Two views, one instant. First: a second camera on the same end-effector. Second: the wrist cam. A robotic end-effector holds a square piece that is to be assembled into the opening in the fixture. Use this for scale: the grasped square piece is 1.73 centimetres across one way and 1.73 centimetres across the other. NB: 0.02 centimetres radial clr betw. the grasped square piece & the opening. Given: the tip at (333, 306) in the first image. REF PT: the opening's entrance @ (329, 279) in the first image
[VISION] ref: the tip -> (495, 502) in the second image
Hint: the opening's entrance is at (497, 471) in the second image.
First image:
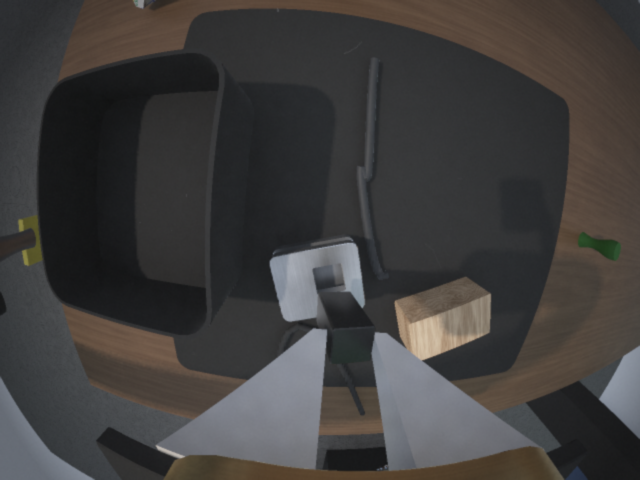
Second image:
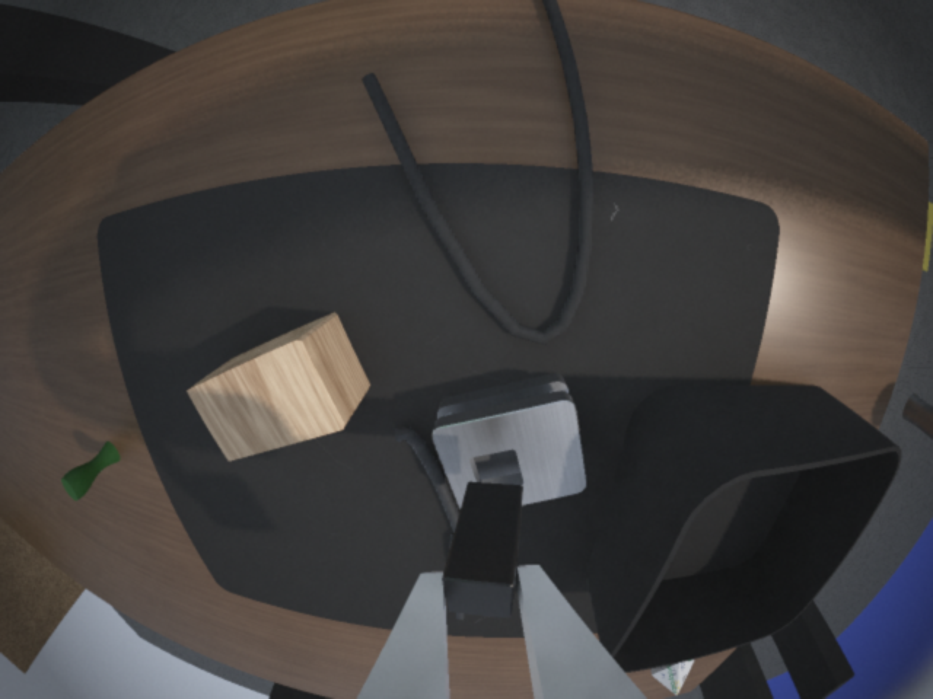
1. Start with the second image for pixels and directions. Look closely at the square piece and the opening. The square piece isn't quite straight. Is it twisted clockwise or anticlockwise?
clockwise
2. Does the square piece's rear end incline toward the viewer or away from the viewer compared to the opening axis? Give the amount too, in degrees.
away, 1.8°
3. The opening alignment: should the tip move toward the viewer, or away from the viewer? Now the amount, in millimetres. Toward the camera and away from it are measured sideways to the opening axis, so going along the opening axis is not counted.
away, 6 mm
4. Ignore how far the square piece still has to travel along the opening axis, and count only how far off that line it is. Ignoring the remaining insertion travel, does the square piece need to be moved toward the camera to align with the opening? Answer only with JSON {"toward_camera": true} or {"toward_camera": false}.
{"toward_camera": false}
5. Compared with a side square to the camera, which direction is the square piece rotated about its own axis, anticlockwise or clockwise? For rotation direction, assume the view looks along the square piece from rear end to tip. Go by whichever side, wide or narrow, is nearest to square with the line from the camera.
anticlockwise
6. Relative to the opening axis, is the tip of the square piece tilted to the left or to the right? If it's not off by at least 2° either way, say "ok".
right
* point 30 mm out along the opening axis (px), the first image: (333, 302)
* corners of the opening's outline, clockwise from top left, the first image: (311, 268), (341, 262), (346, 290), (317, 295)
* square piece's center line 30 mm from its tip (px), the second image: (482, 578)
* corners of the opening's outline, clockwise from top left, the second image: (468, 458), (515, 448), (524, 484), (480, 492)
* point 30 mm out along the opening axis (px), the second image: (498, 529)
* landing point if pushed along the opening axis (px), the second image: (494, 459)
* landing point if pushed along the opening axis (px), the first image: (330, 288)
